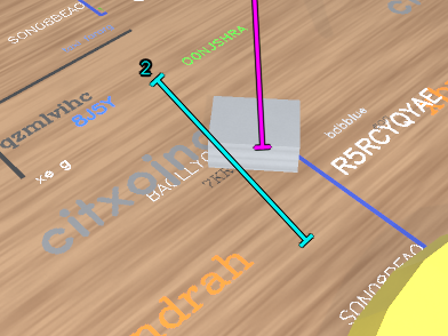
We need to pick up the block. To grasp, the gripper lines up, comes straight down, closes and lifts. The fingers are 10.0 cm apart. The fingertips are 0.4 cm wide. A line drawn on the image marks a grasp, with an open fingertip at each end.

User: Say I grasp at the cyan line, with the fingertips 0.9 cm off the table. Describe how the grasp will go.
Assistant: It slips out as the fingers close.
